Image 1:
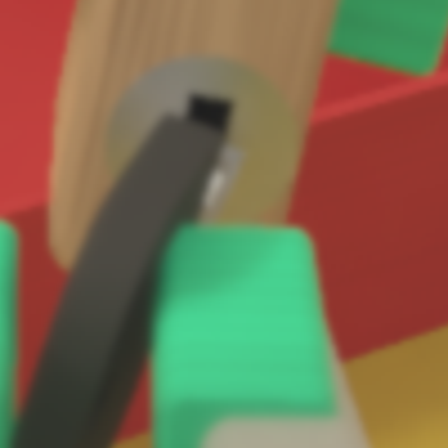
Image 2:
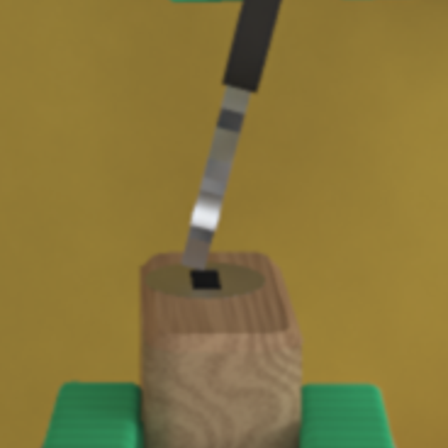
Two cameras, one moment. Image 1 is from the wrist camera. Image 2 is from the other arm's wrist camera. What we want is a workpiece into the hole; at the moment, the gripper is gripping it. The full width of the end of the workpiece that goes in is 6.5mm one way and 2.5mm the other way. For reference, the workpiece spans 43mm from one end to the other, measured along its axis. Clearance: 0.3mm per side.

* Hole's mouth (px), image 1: [201, 146]
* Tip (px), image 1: [221, 159]
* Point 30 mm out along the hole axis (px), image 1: [211, 346]
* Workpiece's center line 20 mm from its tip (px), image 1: [149, 270]
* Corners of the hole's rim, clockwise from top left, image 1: [189, 91], [235, 100], [212, 199], [167, 191]
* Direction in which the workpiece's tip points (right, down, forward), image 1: [0.25, -0.38, 0.89]
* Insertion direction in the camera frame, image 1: [0.01, -0.43, 0.90]
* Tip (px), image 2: [193, 264]
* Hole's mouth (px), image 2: [205, 280]
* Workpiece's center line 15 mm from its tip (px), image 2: [229, 124]
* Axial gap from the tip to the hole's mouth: 2 mm
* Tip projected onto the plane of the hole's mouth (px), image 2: [193, 280]
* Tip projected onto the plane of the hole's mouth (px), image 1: [220, 149]
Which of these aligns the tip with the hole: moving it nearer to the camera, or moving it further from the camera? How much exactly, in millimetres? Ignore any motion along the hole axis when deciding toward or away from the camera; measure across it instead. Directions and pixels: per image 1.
0 mm
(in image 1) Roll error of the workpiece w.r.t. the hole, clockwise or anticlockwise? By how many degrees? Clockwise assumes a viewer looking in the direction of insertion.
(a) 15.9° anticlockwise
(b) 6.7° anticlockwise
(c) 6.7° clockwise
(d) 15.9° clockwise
c
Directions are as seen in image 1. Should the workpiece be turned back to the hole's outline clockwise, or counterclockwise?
counterclockwise
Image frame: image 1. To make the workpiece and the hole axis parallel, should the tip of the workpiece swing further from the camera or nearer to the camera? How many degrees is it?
3.5° nearer
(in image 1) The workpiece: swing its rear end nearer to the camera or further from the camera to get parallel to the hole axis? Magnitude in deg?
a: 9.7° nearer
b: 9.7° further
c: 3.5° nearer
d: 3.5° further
d
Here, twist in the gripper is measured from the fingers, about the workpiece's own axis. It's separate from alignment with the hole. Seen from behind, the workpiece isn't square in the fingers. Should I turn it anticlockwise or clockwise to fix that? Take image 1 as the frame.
anticlockwise
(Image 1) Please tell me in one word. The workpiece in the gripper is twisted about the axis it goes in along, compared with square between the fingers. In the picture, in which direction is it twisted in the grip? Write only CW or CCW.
CW
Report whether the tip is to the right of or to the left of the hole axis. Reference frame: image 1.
Right
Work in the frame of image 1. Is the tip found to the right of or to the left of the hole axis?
Right
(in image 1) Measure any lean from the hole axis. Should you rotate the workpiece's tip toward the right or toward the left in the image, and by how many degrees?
Toward the left, 13.4°
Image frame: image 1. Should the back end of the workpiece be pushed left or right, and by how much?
Right, 13.4°
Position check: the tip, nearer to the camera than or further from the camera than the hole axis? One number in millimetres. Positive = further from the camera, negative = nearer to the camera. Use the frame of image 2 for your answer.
0
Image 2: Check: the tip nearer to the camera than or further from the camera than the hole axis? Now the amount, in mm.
0 mm
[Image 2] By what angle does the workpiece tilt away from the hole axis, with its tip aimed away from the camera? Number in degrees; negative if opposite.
-0.9
